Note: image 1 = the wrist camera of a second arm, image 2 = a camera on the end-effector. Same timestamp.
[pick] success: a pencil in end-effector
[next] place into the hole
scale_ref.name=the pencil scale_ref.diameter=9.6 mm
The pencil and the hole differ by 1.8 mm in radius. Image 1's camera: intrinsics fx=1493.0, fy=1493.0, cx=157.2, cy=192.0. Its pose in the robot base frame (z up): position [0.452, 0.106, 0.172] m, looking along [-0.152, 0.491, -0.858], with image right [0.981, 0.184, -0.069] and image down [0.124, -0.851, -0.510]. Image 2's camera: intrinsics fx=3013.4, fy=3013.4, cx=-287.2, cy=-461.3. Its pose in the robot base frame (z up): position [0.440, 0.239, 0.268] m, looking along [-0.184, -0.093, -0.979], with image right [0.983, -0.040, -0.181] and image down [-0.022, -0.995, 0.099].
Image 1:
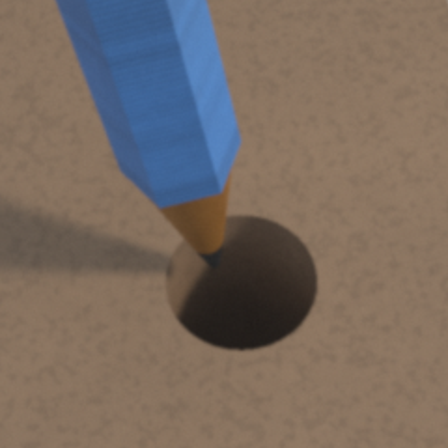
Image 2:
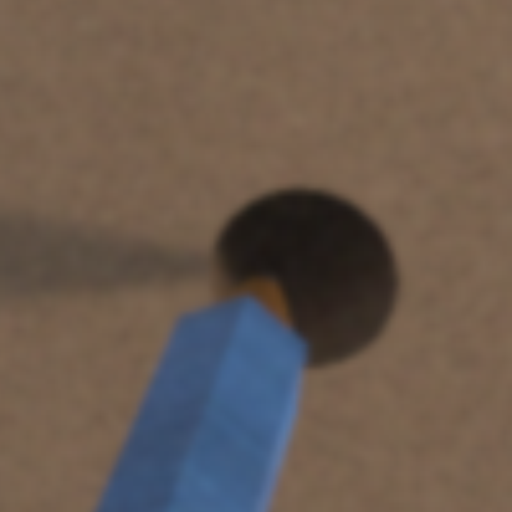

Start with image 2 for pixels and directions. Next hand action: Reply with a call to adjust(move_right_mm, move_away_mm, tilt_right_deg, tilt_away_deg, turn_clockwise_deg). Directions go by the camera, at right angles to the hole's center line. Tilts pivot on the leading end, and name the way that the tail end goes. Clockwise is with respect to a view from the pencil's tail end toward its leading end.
adjust(2.4, 0.5, 7, 0, 0)
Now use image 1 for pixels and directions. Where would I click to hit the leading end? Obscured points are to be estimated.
[214, 263]
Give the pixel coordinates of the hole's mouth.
[241, 281]
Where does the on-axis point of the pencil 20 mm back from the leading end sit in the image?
[174, 136]
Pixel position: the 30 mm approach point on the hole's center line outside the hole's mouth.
[232, 84]
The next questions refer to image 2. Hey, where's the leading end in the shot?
[268, 277]
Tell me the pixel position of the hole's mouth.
[303, 278]
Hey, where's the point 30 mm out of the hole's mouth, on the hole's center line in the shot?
[308, 443]
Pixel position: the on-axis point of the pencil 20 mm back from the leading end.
[231, 380]
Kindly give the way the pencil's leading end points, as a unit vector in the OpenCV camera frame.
[0.29, -0.10, 0.95]
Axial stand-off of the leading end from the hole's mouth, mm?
1.6 mm
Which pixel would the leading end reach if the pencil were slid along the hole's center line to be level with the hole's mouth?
[268, 270]
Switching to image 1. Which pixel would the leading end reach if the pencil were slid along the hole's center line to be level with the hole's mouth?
[214, 272]
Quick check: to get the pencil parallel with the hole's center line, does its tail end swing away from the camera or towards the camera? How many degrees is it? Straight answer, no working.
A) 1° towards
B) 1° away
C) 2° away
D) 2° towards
D
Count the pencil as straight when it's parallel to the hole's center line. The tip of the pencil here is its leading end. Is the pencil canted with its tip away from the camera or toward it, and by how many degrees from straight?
Tip toward the camera, 2°
